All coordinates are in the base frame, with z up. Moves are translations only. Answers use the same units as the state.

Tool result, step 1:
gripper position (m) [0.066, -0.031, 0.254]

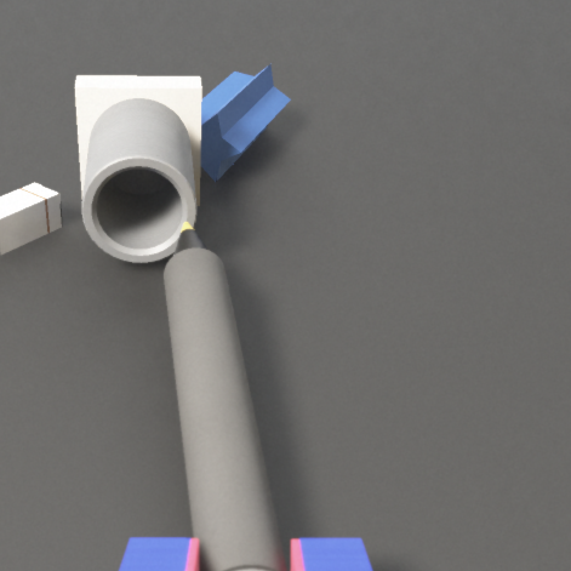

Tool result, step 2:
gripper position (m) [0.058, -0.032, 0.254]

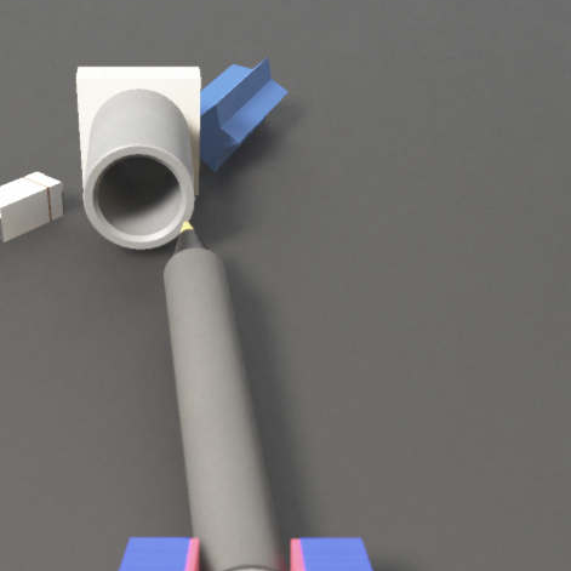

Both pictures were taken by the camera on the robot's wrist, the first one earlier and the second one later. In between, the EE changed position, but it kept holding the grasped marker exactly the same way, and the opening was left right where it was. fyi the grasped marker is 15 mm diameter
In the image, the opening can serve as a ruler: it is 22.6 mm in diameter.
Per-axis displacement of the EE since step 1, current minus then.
[-0.008, -0.001, 0.000]
